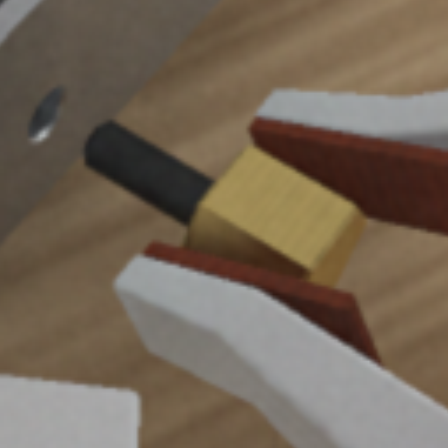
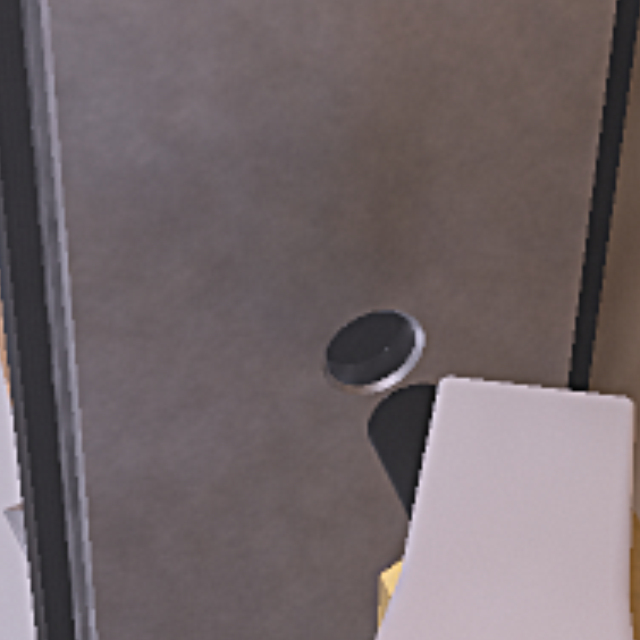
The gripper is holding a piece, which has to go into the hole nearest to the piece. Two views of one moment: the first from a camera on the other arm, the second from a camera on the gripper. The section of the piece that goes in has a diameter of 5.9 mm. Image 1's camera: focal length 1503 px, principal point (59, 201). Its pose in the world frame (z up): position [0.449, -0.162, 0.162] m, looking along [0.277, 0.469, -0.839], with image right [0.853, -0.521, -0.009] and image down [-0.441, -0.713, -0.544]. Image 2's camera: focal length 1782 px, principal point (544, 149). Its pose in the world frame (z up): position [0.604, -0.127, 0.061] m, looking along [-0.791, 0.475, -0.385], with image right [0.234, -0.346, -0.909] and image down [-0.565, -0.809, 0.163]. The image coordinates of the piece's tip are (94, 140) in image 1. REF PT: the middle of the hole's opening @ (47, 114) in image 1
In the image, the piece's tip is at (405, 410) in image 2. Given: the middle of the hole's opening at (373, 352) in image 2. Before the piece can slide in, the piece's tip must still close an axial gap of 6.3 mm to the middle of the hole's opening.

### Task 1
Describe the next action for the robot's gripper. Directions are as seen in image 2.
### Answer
It's lined up and straight, so slide it straight in.
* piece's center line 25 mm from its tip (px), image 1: (289, 257)
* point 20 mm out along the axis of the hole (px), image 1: (197, 204)
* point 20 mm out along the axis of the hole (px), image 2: (487, 564)
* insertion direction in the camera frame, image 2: [-0.41, -0.54, 0.73]
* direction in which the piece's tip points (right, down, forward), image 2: [-0.41, -0.54, 0.74]
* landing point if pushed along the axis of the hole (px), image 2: (373, 350)
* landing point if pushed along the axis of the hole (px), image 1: (48, 112)
